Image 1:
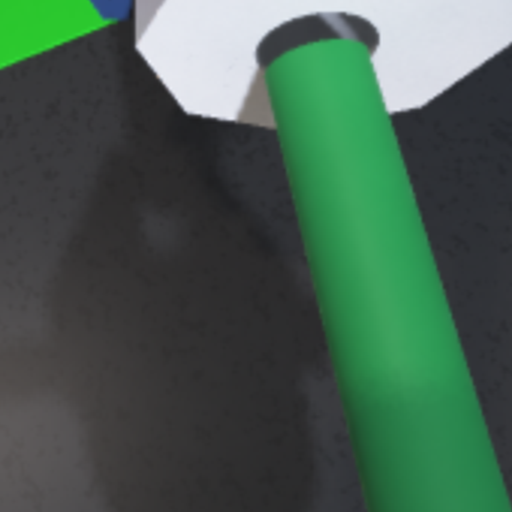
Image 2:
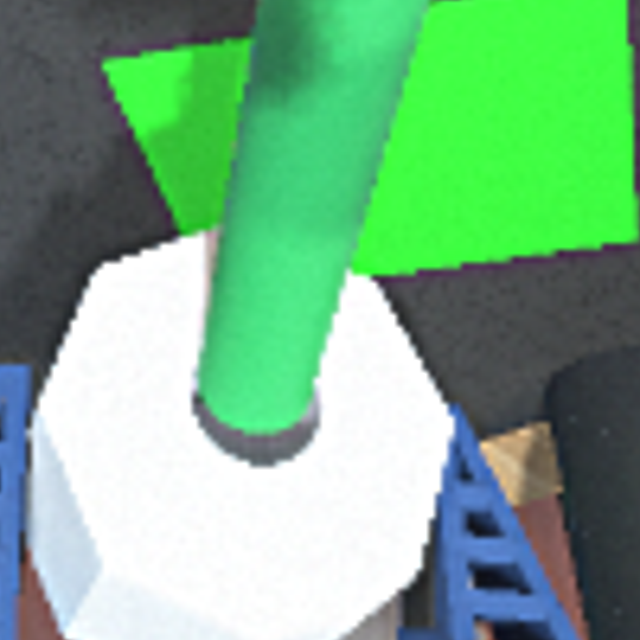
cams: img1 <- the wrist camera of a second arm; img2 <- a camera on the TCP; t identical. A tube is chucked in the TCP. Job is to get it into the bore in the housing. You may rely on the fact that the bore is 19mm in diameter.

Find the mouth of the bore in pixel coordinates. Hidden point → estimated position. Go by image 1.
(316, 49)
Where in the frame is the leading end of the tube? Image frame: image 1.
(315, 66)
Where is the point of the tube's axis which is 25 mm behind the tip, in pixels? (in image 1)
(357, 217)
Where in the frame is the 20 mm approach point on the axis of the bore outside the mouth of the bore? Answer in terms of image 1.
(336, 164)
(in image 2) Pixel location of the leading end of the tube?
(255, 377)
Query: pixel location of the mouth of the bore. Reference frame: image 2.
(255, 399)
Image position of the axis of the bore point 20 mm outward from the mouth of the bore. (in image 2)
(292, 343)
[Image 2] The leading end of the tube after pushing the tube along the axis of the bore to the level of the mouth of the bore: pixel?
(252, 381)
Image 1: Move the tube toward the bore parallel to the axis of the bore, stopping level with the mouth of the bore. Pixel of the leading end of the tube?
(314, 58)
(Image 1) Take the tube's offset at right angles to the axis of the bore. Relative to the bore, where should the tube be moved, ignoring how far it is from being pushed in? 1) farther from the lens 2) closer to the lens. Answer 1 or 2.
2
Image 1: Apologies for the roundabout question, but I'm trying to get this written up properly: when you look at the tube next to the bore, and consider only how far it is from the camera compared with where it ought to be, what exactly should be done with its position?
Move it closer to the camera
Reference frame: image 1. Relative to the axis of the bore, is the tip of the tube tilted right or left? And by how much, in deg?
4.8° left
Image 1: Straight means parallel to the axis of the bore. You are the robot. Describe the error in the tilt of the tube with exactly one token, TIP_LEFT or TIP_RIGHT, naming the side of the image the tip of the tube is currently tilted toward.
TIP_LEFT
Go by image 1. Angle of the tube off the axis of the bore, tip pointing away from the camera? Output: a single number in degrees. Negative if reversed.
-7.7
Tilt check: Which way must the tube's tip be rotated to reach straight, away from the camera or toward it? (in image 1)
The tip must be rotated 7.7° away from the camera.
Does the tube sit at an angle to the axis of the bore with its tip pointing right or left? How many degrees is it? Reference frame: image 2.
6.7° right
